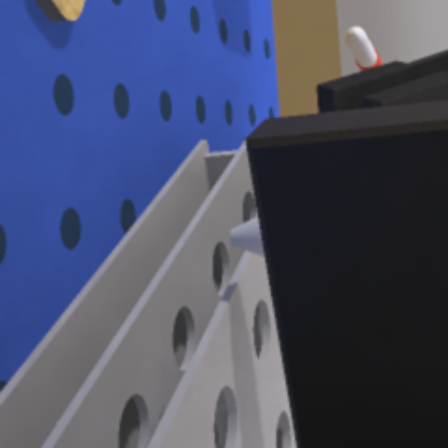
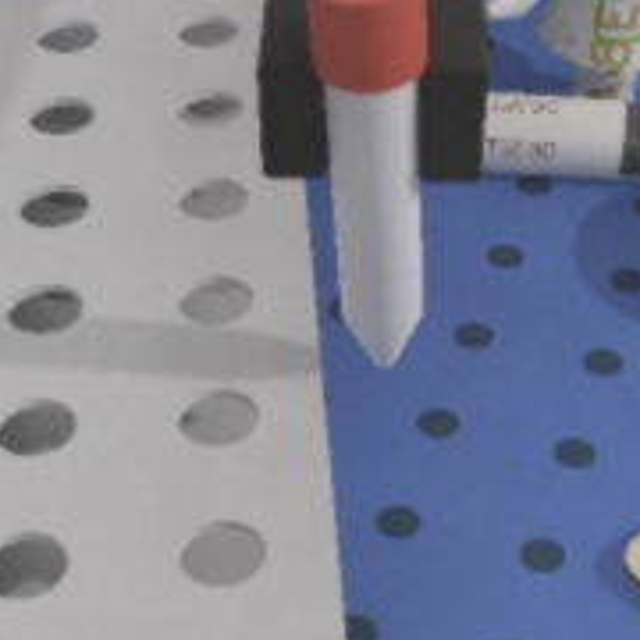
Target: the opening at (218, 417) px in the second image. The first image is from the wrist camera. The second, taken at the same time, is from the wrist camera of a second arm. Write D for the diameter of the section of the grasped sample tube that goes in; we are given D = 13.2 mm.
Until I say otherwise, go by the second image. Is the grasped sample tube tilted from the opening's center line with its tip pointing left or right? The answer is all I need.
right
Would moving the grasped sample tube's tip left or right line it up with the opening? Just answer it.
left
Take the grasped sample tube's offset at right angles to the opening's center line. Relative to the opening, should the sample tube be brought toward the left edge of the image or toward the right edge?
It should be brought toward the left edge.
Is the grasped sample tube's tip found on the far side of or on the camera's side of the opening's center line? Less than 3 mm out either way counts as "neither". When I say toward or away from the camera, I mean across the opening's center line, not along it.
far side
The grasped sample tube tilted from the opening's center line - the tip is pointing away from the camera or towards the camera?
away
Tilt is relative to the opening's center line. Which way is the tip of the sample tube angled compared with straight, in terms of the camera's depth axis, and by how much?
Away from the camera, 3°
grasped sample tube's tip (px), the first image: (232, 237)
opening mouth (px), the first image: (262, 330)
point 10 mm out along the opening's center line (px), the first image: (307, 326)
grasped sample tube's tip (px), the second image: (384, 361)
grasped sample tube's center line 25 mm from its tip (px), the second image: (378, 246)
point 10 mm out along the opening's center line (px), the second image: (213, 371)
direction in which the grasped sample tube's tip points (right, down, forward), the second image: [0.03, 0.57, 0.82]
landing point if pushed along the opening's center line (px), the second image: (384, 365)
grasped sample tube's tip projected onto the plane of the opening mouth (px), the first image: (226, 238)
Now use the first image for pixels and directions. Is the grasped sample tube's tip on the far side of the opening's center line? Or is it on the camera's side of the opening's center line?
camera's side
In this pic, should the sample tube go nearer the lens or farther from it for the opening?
Farther
